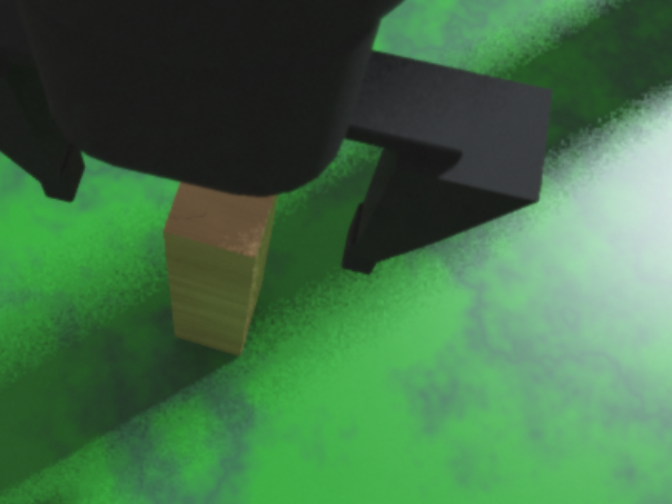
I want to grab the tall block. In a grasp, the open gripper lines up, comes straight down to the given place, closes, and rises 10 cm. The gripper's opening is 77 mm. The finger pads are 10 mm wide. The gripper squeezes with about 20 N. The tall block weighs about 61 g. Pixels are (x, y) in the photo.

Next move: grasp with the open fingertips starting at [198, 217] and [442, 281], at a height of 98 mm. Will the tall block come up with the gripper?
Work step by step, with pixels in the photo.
Way in: a finger hits the tall block at [173, 202].
Answer: No.
